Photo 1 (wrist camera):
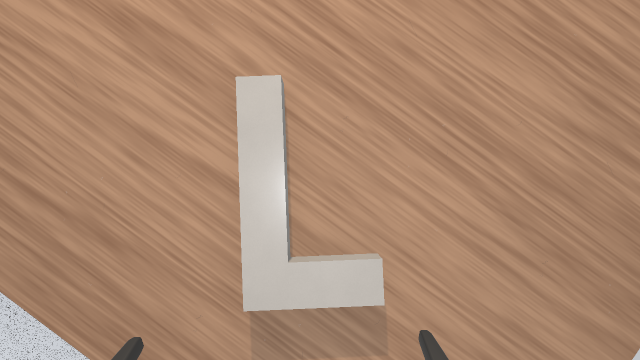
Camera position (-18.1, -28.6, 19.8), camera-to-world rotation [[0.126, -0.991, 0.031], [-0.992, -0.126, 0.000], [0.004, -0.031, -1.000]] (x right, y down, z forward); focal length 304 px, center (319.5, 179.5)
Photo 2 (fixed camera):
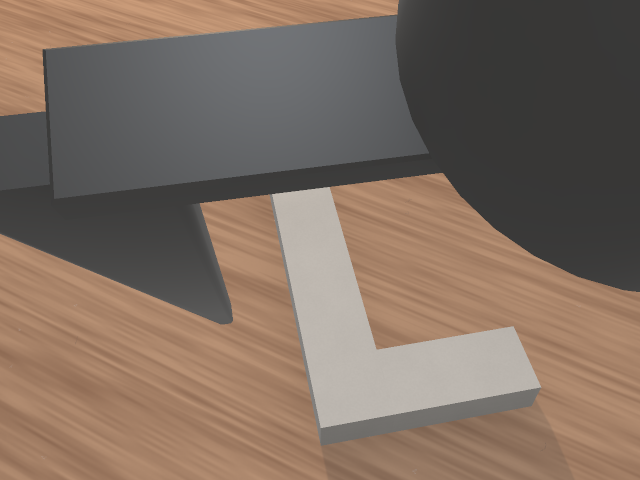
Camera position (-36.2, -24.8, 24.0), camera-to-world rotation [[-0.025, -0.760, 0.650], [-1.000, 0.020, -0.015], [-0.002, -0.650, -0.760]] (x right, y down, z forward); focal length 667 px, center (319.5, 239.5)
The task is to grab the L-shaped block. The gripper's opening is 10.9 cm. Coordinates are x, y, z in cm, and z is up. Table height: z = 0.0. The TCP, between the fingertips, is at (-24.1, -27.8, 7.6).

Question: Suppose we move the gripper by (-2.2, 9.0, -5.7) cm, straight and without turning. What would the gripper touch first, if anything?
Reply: Nothing
